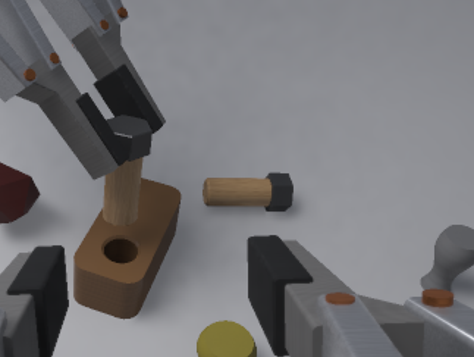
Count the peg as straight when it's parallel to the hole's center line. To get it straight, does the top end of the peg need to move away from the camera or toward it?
Toward
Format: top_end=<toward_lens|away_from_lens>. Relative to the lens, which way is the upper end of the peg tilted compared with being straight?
top_end=away_from_lens
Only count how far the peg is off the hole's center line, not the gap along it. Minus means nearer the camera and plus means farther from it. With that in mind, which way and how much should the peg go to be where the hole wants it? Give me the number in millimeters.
-5 mm
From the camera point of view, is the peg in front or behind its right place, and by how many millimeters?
Behind, 5 mm
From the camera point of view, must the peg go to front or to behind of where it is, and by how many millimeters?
To front, 5 mm
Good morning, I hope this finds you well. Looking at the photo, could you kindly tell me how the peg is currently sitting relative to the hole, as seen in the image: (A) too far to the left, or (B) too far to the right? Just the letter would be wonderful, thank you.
A
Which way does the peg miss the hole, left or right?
left
